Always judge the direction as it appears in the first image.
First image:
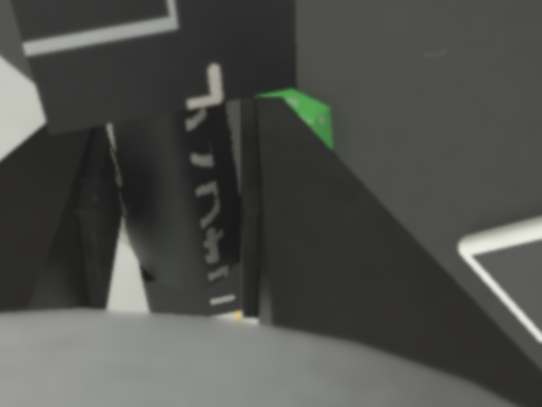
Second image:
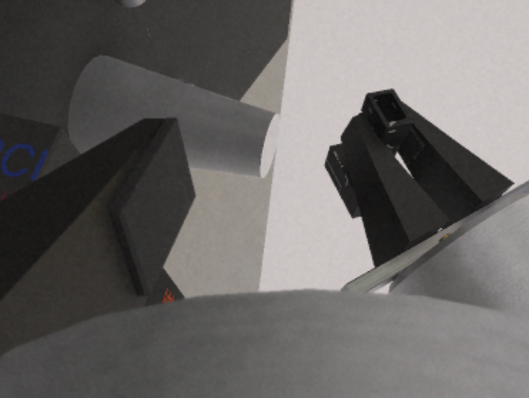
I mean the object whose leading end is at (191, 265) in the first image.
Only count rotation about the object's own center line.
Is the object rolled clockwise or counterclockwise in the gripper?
Counterclockwise
